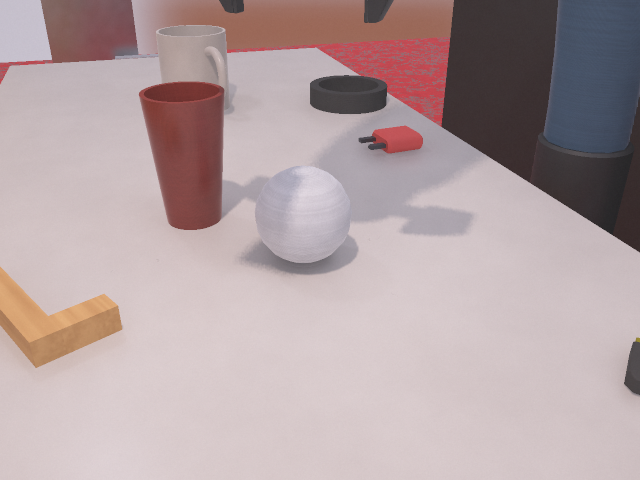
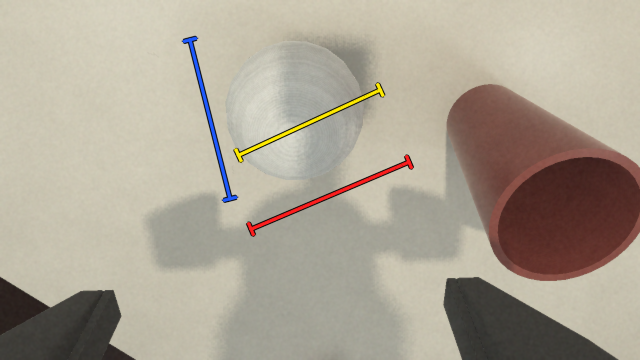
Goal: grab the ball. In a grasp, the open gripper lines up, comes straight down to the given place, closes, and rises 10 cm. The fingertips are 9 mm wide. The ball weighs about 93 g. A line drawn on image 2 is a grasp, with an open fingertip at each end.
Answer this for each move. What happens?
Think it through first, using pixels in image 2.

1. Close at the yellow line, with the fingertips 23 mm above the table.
Open fingertips: (238, 155) and (380, 89)
Way in: clear.
The fingers overlap it by 42 mm from their tips.
Width at the pads: 64 mm
Once gripped, the pads press on it about 10° from head-on.
Weight: about 93 g
Center of mass: (295, 112), 12 mm horizontally from the middle of where it's gripped
The pads can hold that.
Answer: It's held firmly, and lifts cleanly.
